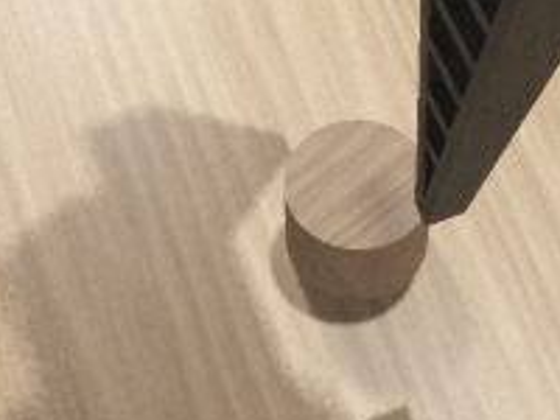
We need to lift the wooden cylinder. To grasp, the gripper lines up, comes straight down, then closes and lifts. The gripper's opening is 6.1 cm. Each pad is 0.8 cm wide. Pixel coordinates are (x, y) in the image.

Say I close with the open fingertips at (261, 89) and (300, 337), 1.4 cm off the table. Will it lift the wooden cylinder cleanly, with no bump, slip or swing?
No
